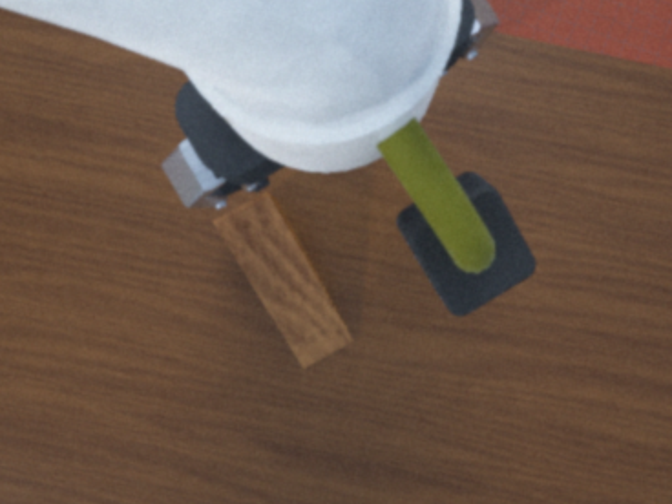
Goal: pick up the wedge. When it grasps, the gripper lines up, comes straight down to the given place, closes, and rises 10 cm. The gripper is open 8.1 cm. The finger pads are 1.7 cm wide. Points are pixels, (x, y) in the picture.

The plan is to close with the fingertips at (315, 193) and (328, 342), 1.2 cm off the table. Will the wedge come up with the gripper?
No
